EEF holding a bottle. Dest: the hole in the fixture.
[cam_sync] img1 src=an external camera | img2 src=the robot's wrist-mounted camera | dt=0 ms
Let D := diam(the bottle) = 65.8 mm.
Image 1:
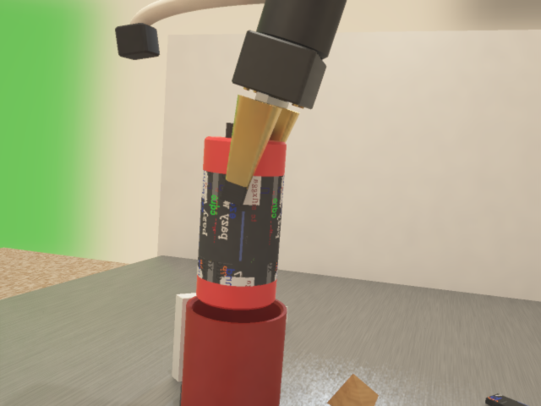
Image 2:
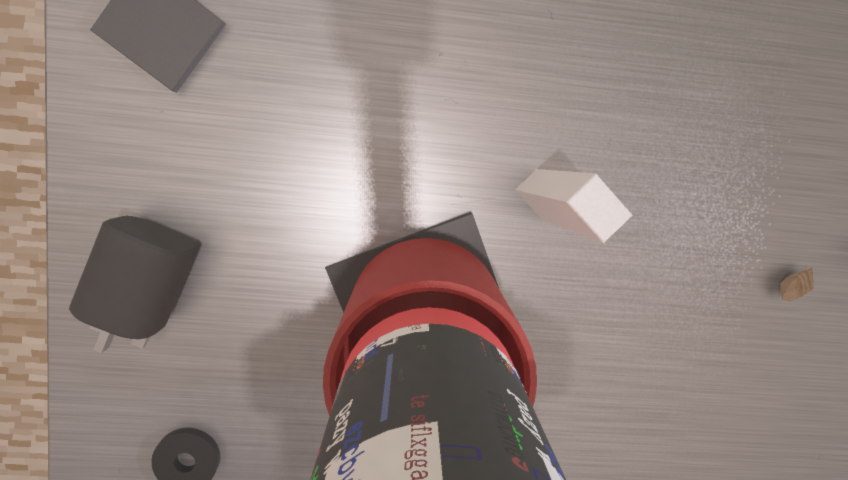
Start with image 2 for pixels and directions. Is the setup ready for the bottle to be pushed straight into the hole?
Yes. It's lined up and straight, so push it straight in.
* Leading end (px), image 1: [235, 297]
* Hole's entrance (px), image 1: [236, 305]
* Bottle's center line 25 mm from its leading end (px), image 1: [237, 268]
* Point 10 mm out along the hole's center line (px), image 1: [237, 294]
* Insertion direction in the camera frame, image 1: [-0.07, 0.99, 0.14]
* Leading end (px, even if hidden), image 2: [428, 389]
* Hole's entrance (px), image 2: [430, 384]
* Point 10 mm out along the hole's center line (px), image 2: [431, 396]
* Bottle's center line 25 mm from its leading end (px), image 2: [431, 423]
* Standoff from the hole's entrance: 7.2 mm
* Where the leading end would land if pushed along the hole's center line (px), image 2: [428, 381]
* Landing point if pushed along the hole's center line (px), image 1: [235, 306]
